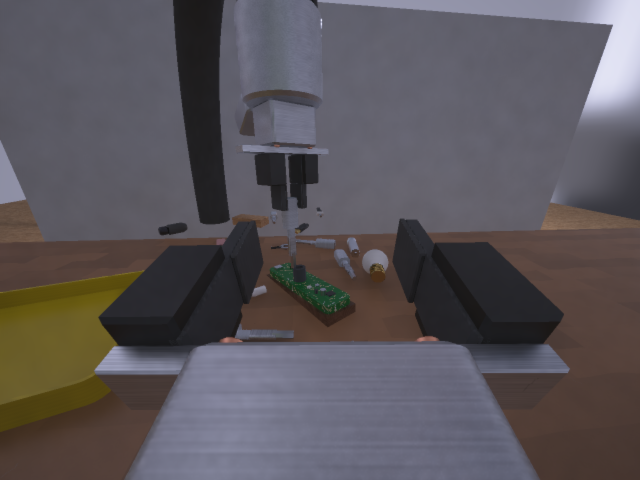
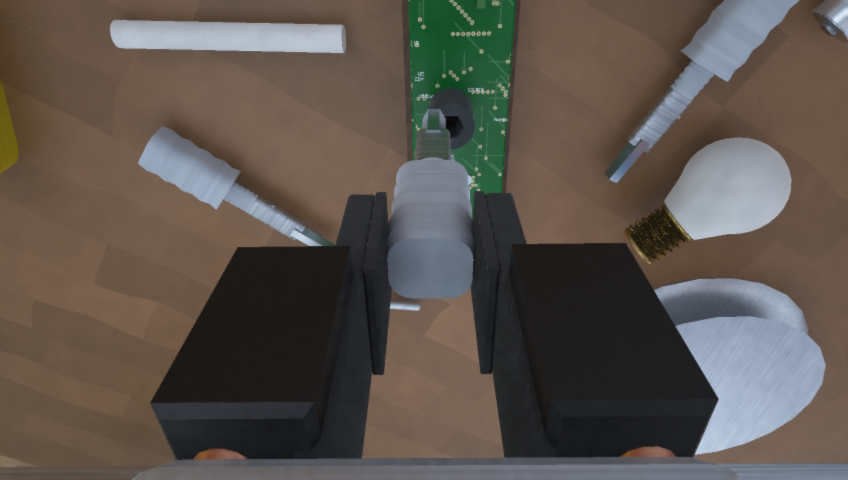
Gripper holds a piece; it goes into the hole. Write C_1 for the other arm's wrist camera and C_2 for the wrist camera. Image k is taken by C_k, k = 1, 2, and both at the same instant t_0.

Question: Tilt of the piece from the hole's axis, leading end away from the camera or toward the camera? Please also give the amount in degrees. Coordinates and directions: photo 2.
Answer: 0 degrees

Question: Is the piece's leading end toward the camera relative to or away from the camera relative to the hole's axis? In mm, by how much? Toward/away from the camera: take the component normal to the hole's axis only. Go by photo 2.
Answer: toward, 3.0 mm

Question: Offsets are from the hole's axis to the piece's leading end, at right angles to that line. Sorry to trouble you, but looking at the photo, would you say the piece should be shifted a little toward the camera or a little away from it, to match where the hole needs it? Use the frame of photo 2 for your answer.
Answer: away

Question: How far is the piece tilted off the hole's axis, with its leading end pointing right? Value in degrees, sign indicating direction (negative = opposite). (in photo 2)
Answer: 0
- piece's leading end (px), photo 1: (293, 267)
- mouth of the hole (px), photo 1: (299, 267)
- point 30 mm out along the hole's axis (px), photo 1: (297, 240)
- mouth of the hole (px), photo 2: (450, 127)
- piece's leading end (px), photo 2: (434, 117)
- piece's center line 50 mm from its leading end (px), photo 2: (431, 200)
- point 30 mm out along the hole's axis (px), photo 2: (452, 170)
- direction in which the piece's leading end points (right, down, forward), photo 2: [0.03, -0.54, 0.84]
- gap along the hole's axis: 0.6 mm
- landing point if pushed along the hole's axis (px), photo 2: (434, 117)
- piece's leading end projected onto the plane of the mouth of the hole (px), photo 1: (293, 267)
